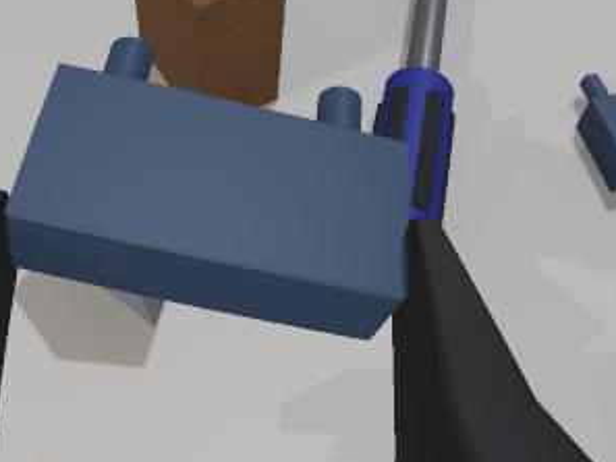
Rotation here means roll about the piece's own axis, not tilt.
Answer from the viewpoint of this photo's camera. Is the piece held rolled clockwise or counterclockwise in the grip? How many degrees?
Clockwise, 7°
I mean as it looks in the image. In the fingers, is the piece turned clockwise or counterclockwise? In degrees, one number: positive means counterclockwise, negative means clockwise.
-7
